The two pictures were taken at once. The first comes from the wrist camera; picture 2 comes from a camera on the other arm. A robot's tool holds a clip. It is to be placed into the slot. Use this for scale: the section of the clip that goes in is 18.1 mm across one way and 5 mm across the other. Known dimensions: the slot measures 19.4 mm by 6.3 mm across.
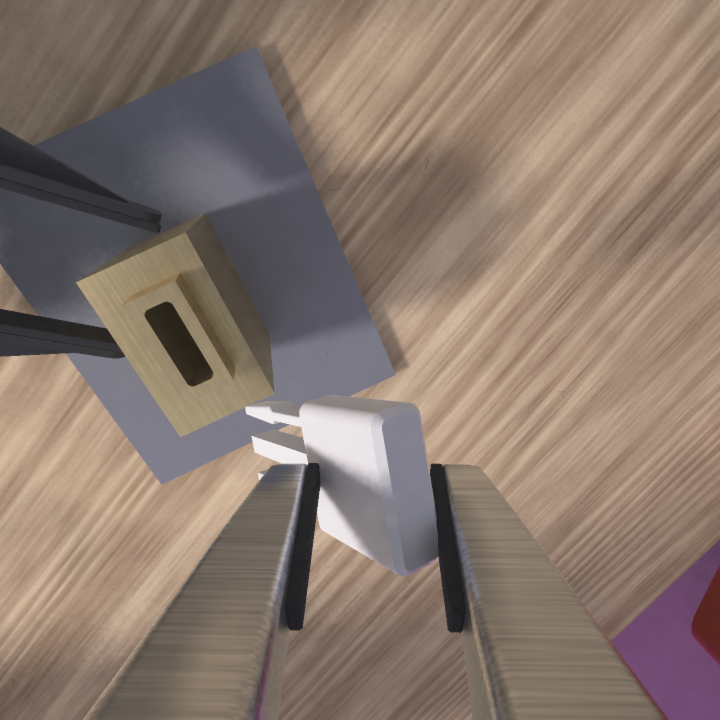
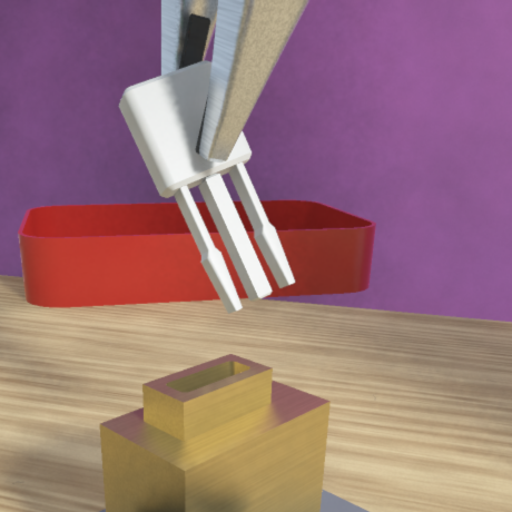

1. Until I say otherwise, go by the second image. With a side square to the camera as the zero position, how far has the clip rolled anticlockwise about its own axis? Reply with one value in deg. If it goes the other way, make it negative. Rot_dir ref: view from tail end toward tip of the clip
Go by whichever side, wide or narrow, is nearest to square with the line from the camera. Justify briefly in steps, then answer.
Across its tip, its midline runs from (231, 312) to (290, 283)
Square to the camera, that would run from (229, 313) to (294, 282)
So it's rolled about 26° anticlockwise
Final answer: 26
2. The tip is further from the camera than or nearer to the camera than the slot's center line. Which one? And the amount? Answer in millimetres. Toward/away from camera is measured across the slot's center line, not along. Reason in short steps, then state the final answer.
The second image: tip at (261, 297), slot at (209, 375)
The first image: tip at (263, 440), slot at (180, 345)
Let g be the gap along the axis, d the offset away from the second image's camera, and s the offset to the right in the second image
s ≈ 10.8 mm
In the second image it looks 17.8 mm out along the axis: 0.93 g + 0.38 d - 0.02 s = 17.8
In the first image it looks 23.0 mm across the axis (right is positive): 1.0 d + 0.04 s = 23.0
Solving: g = 10.2 mm, d = 22.6 mm
Final answer: further, 22.6 mm
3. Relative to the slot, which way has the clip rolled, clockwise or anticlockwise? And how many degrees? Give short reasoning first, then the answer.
Across its tip, its midline runs from (231, 312) to (290, 283)
Matched to the slot, that would run from (238, 310) to (283, 286)
So it's rolled about 20° clockwise
Final answer: clockwise, 20°
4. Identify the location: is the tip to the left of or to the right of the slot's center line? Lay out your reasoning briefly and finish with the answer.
Tip at (261, 297), slot at (209, 375)
Gap along the axis ≈ 10.3 mm
Pushed straight in, it lands at (259, 340)
Its miss has a component of 49.3 px to the right
Scale that way ≈ 4.58 px/mm
Offset = 49.3 / 4.58 = 10.8 mm
Final answer: right
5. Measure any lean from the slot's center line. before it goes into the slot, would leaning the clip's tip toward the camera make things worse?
yes
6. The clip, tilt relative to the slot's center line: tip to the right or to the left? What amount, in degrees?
right, 26°
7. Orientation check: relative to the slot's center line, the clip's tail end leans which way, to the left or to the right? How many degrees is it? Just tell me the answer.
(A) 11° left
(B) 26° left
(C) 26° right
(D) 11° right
B
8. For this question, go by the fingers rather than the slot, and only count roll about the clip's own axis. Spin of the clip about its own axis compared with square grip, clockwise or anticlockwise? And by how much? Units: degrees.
anticlockwise, 11°
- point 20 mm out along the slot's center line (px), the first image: (164, 382)
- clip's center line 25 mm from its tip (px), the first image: (317, 458)
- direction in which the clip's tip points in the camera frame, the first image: [-0.54, 0.01, 0.84]
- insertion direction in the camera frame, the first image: [-0.19, -0.35, 0.92]
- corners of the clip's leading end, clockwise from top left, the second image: (227, 313), (285, 285), (295, 281), (236, 311)
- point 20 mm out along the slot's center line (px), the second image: (210, 278)
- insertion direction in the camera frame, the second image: [0.00, 0.91, 0.41]
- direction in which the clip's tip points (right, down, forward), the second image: [0.43, 0.89, 0.14]
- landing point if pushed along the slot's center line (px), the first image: (262, 418)
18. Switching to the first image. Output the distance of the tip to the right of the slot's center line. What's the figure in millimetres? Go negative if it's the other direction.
19.9
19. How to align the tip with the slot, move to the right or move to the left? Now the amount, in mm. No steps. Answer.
left, 19.9 mm
